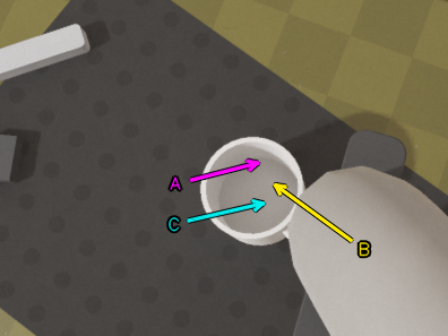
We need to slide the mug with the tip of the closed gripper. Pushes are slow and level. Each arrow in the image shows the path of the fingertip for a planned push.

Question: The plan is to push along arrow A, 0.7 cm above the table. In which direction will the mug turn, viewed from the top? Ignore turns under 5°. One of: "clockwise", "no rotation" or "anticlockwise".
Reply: clockwise

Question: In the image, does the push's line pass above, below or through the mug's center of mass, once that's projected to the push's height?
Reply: Above it

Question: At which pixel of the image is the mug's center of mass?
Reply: [262, 200]

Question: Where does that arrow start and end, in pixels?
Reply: From [191, 179] to [257, 163]
